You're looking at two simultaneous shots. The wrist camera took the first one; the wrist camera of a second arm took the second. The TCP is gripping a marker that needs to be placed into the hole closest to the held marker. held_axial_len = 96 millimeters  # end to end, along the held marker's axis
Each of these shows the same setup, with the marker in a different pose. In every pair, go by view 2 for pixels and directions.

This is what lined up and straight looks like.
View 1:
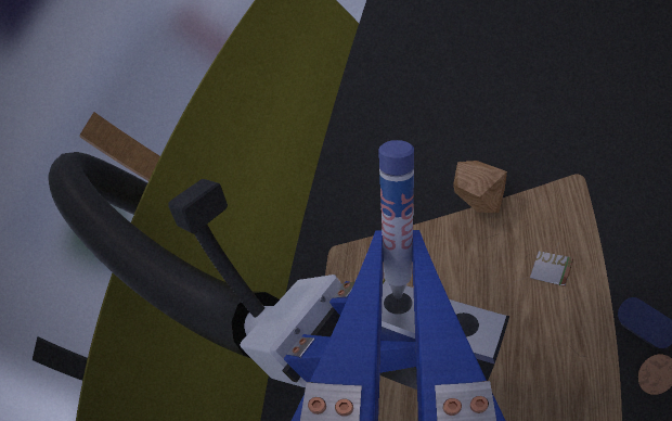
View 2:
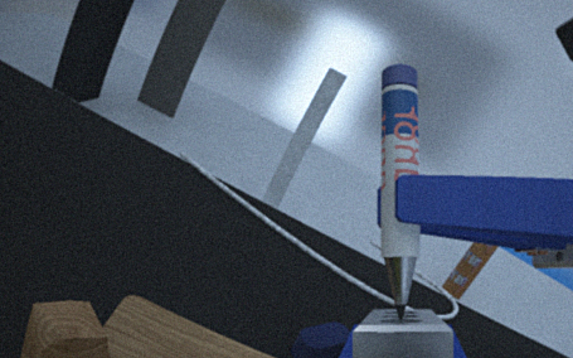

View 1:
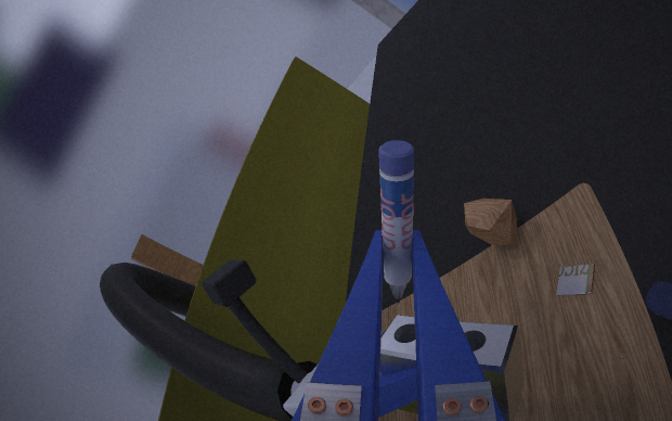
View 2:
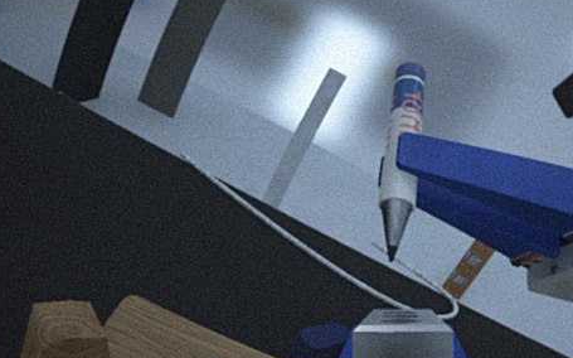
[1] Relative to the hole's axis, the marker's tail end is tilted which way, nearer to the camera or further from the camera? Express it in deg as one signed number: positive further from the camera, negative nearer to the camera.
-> 19
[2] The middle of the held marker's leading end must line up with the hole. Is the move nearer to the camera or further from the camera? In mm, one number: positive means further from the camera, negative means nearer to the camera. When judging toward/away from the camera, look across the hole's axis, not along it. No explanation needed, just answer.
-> 1.6
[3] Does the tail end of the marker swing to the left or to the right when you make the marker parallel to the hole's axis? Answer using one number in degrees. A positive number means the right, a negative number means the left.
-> -5
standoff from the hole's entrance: 21.2 mm
